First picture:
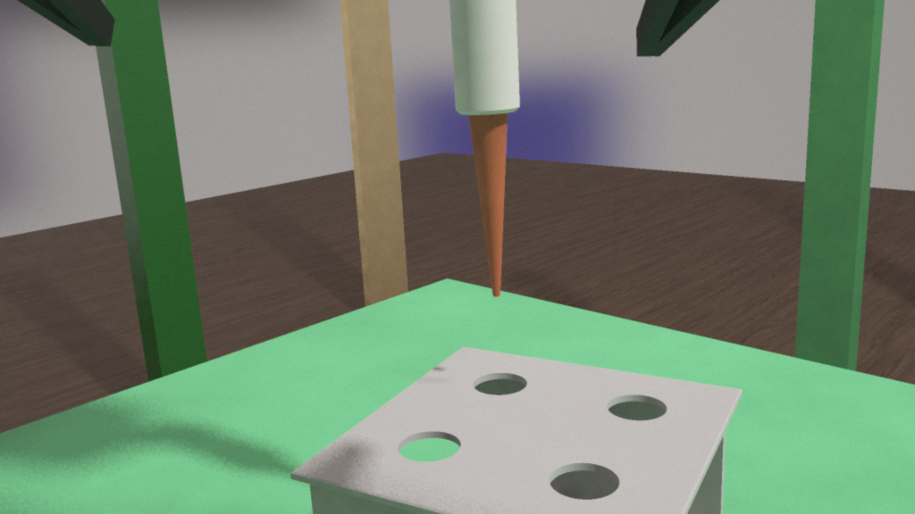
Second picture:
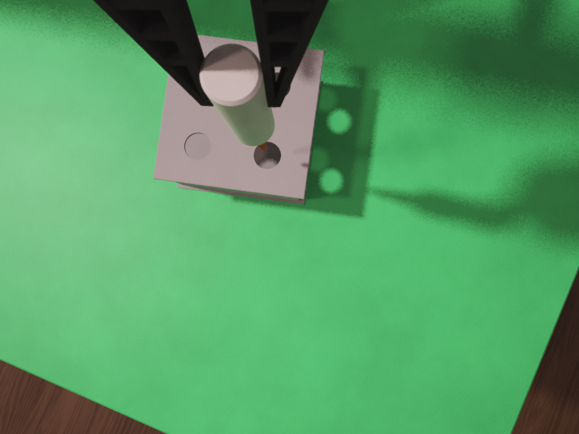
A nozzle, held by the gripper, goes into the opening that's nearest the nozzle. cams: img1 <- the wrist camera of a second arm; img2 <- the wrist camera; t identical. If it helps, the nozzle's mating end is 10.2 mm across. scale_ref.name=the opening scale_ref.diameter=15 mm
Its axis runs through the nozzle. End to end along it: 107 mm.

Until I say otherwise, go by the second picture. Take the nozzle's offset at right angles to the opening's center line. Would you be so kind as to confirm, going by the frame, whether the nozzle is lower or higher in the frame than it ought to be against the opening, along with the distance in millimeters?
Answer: Lower, 1.0 mm
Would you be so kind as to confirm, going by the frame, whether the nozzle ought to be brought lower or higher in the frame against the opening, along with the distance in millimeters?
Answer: Higher, 1.0 mm
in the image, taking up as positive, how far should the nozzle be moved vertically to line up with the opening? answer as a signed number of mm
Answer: +1.0 mm
